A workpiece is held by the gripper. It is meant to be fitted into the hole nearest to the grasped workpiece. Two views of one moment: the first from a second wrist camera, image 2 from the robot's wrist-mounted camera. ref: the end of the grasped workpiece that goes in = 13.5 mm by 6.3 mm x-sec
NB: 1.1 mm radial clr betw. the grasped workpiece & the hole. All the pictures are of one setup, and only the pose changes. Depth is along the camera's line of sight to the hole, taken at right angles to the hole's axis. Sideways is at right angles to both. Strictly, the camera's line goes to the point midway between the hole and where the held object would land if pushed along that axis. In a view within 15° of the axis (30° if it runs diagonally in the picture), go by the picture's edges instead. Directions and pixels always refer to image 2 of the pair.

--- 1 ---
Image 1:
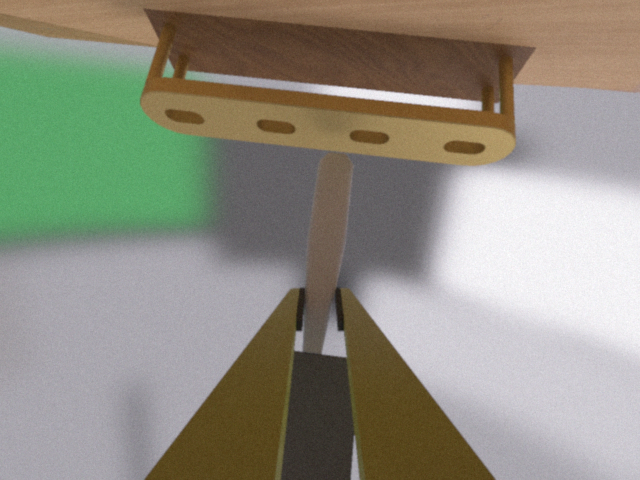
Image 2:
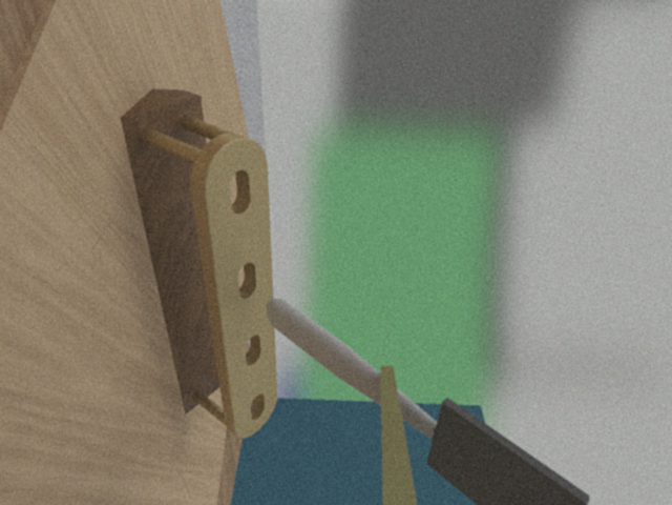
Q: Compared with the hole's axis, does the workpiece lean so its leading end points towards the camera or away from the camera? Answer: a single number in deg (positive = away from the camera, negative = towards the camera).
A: 4
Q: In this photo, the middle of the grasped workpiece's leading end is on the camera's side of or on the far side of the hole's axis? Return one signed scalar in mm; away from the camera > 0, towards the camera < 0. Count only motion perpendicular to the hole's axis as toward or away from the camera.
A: 11.4
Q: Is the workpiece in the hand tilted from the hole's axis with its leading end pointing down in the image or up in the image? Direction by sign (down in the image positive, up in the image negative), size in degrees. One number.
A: -5
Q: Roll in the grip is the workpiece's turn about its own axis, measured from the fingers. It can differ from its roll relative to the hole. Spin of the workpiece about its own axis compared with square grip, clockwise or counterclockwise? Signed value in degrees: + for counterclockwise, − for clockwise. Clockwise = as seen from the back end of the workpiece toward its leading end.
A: -1
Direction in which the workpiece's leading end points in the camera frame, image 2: [-0.72, -0.42, 0.55]
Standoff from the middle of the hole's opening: 7.5 mm

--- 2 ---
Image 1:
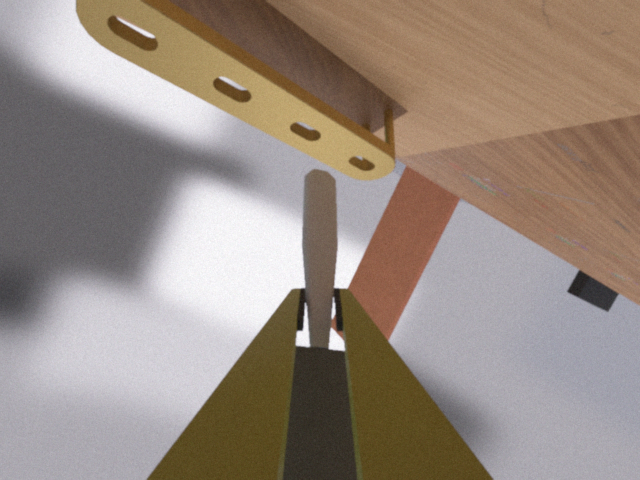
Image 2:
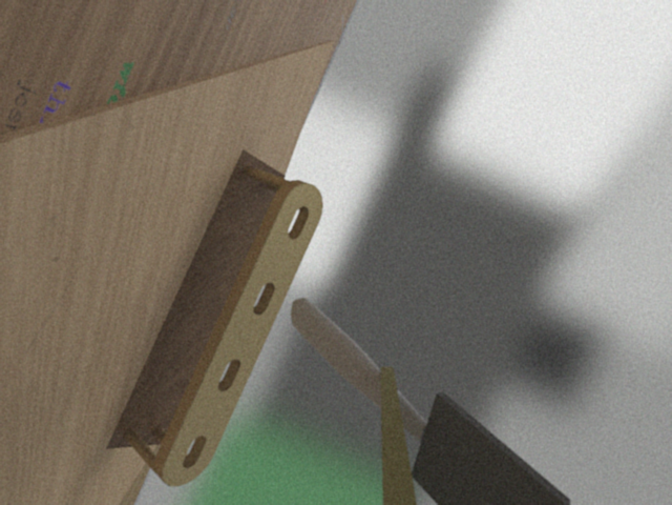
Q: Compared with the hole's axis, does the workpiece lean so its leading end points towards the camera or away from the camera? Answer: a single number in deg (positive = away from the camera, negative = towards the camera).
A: 10
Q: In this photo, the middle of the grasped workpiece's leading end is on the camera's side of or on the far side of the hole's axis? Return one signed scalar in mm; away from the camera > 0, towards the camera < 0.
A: -6.4
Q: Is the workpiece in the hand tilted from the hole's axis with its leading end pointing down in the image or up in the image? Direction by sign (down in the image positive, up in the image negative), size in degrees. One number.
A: -10
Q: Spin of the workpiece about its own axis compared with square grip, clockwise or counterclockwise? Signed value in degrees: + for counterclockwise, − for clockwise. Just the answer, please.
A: -16
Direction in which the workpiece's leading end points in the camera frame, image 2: [-0.56, -0.40, 0.73]
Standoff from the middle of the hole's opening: 22.2 mm

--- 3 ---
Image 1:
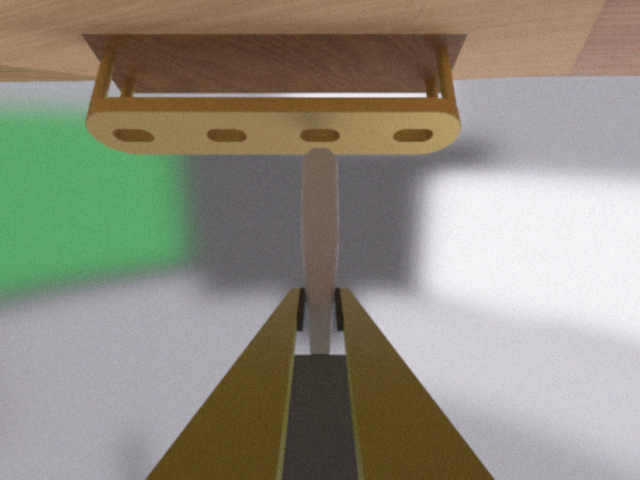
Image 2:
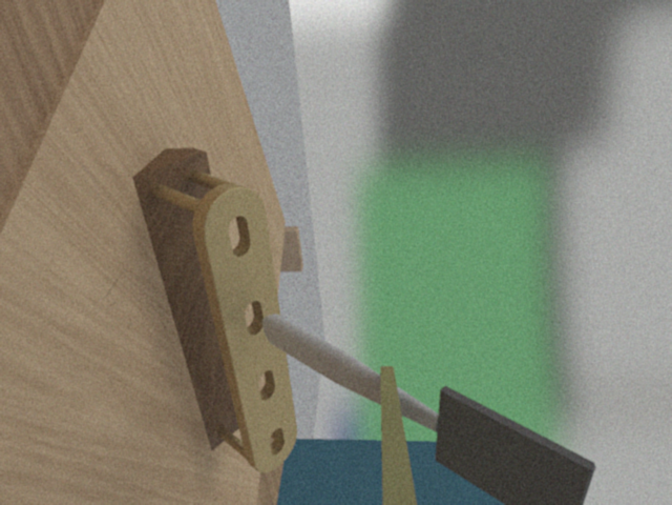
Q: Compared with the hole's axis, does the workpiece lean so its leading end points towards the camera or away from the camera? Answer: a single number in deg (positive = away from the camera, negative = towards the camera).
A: 0
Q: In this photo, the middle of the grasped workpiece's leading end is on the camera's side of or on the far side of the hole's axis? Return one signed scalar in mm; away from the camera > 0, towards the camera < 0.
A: 0.0
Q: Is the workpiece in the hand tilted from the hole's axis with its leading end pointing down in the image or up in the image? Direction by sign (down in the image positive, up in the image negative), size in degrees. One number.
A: 0
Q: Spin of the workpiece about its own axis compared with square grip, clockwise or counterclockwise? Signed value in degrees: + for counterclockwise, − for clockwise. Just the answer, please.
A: 0
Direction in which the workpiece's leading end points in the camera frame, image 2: [-0.75, -0.29, 0.59]
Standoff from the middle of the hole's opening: 7.0 mm

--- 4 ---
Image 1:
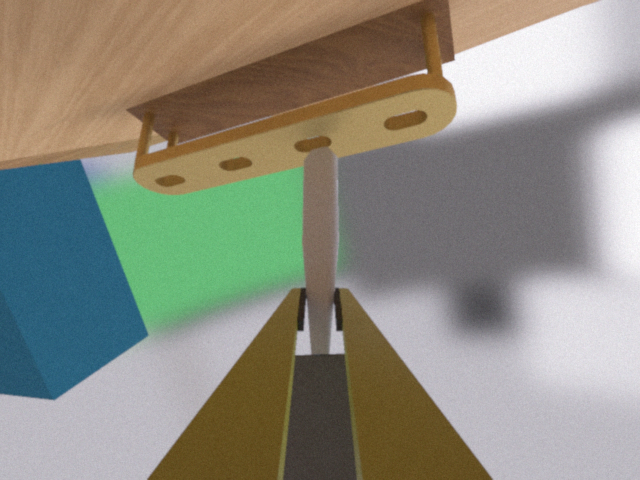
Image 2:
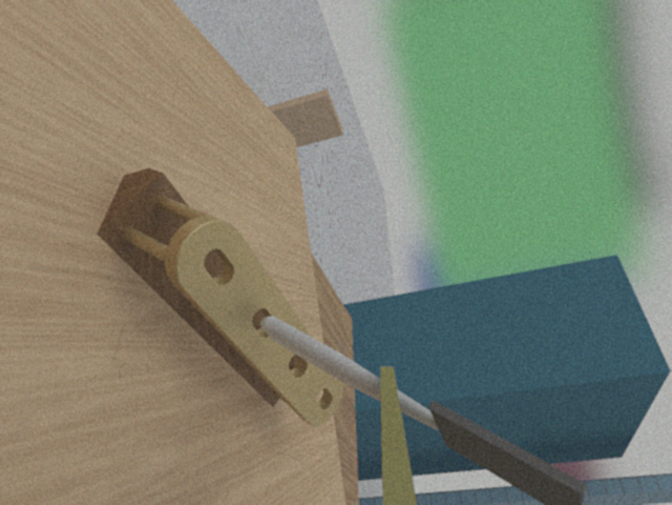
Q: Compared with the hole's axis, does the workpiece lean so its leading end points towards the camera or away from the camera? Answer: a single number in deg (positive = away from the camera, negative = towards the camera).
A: 0
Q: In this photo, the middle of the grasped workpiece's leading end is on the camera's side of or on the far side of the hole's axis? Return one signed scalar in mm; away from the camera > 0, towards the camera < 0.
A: -3.9
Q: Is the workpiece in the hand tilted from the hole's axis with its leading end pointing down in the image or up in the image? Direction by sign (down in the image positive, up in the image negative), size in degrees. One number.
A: 0
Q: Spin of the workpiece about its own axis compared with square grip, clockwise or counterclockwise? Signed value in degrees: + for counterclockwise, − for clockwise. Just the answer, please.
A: 24
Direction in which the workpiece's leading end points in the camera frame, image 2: [-0.75, -0.29, 0.59]
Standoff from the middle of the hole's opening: 4.7 mm
